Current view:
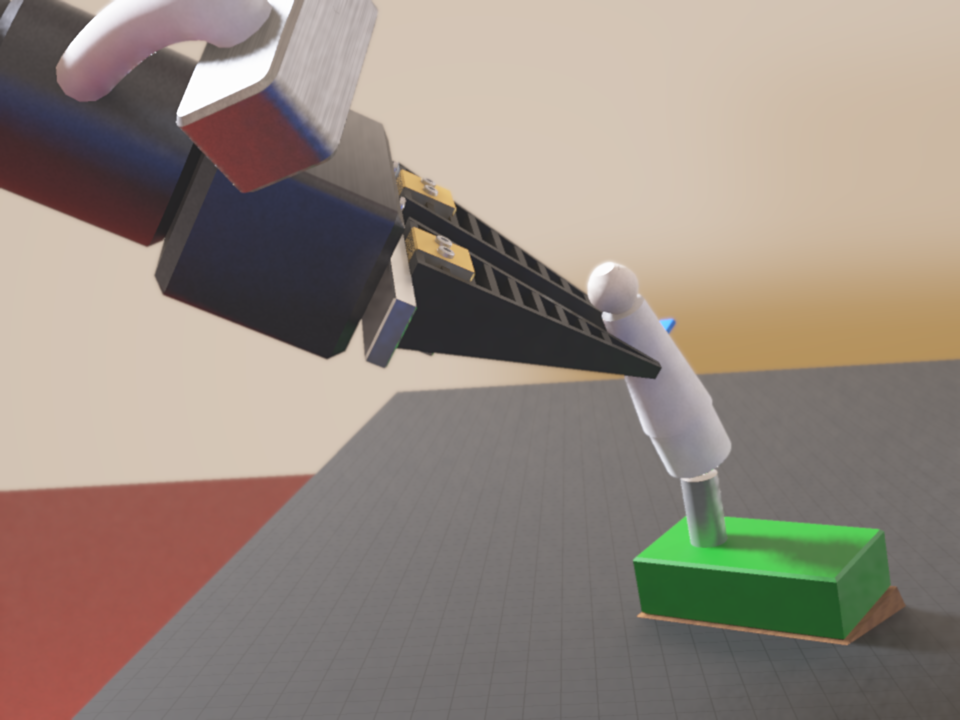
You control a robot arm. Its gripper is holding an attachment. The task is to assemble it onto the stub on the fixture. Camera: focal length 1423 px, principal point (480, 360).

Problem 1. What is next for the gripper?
Tilt the attachment's back end 15° right and 13° farther from the camera, pivoting on its leading end. Shift the attachment 1.0 mm left and 3.5 mm farther from the camera. Then guide it straight on.
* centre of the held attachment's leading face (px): (699, 456)
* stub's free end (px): (698, 474)
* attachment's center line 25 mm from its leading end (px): (666, 393)
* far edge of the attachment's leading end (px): (694, 439)
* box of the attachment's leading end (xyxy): [667, 434, 731, 479]
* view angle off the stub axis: 70°
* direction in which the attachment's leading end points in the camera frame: [0.45, 0.79, 0.41]
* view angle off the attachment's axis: 58°
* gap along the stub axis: 7.1 mm
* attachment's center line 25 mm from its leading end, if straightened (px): (687, 379)
